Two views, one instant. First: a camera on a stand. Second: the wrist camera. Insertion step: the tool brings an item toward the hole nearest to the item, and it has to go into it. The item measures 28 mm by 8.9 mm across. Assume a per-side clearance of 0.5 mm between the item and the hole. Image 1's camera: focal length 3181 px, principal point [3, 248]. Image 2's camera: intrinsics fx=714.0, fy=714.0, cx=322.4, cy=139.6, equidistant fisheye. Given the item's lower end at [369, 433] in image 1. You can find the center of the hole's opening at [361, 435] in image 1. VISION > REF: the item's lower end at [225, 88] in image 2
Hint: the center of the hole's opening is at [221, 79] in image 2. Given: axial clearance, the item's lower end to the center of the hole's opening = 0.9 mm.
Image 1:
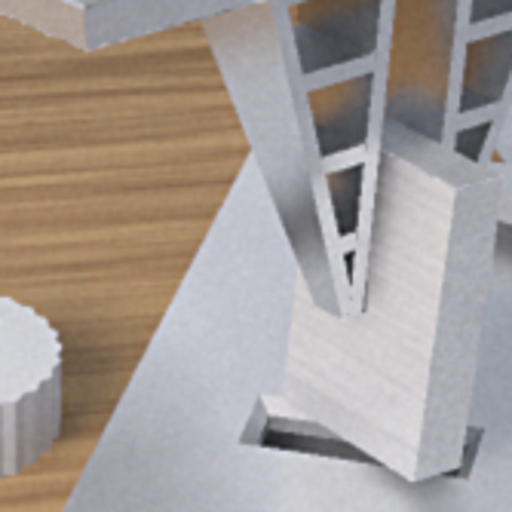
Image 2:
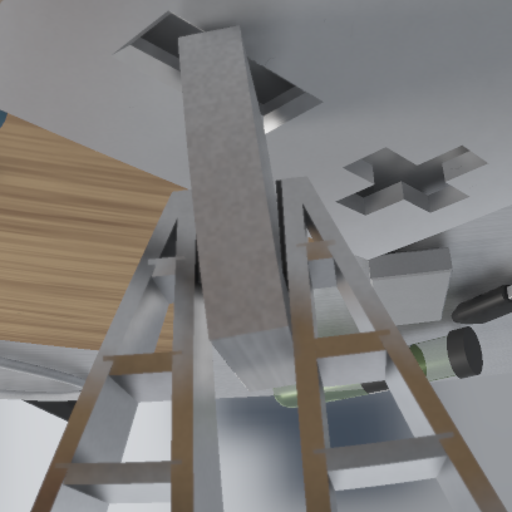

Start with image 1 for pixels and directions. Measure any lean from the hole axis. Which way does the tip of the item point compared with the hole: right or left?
Left
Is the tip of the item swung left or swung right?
It's swung left.
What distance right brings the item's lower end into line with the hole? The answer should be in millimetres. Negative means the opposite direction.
-1.1
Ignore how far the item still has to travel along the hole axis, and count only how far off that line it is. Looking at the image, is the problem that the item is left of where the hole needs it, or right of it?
It's right of it.
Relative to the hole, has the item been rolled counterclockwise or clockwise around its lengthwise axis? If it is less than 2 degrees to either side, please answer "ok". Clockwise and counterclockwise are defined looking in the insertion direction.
Clockwise
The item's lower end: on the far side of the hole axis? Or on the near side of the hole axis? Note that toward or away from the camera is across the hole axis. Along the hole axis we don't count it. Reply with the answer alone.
Near side
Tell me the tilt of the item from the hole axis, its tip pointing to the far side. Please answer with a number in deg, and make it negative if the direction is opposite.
-5
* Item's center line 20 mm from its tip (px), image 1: [386, 306]
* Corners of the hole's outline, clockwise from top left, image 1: [269, 403], [468, 433], [456, 469], [254, 438]
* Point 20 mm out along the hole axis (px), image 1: [368, 314]
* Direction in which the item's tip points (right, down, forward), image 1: [-0.07, 0.91, 0.41]
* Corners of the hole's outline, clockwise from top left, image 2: [128, 55], [170, 23], [306, 102], [264, 125]
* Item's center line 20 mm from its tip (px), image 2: [240, 199]
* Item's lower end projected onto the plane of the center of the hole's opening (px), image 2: [225, 83]
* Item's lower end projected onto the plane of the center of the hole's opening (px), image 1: [369, 438]
